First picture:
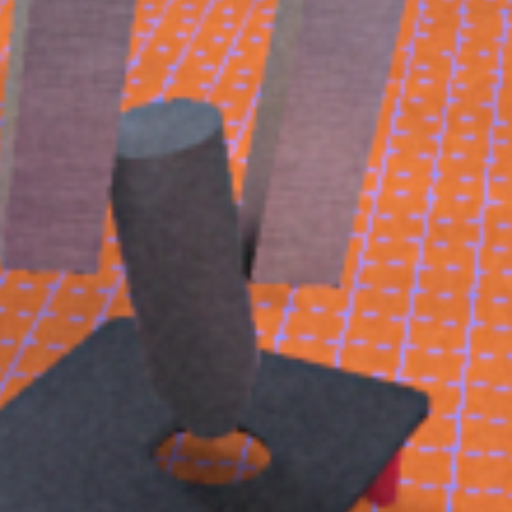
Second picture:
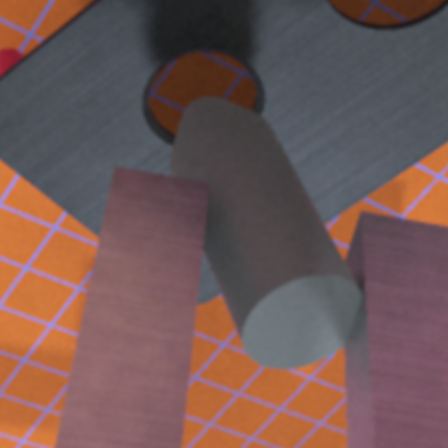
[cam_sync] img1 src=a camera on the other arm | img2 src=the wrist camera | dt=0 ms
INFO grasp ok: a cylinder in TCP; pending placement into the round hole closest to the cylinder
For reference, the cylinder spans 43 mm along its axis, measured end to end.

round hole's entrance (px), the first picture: x=212, y=447
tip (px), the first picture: x=213, y=424
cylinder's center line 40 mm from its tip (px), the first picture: x=163, y=153
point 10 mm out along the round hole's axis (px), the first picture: x=214, y=384
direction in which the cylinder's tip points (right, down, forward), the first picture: [0.18, 0.74, 0.65]
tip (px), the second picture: x=205, y=116
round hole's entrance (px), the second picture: x=203, y=102
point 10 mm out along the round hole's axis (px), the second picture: x=210, y=141
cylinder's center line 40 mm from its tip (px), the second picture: x=295, y=304
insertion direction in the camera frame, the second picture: [-0.14, -0.66, 0.74]
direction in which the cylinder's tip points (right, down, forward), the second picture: [-0.32, -0.65, 0.69]
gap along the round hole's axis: 3.7 mm
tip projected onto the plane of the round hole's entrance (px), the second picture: x=203, y=102
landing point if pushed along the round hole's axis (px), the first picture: x=213, y=447
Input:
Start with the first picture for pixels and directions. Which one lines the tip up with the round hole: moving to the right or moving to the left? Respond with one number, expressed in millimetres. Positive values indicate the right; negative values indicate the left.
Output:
-0.1
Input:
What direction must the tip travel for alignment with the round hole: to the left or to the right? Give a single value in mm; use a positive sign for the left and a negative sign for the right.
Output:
0.1
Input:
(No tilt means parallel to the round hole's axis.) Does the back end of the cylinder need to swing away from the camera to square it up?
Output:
Yes
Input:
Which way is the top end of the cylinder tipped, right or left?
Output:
It's tipped left.
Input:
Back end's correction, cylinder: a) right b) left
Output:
a
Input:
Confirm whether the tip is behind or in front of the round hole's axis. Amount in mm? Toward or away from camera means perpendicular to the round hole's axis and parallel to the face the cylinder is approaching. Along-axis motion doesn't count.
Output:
behind, 0.1 mm
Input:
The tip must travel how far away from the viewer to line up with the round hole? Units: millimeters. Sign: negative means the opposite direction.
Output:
-0.1
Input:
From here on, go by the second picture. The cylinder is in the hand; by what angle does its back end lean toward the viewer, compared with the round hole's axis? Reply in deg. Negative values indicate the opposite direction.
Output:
-2
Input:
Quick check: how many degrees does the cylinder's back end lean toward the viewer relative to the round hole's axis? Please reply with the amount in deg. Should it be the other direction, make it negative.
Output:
-2
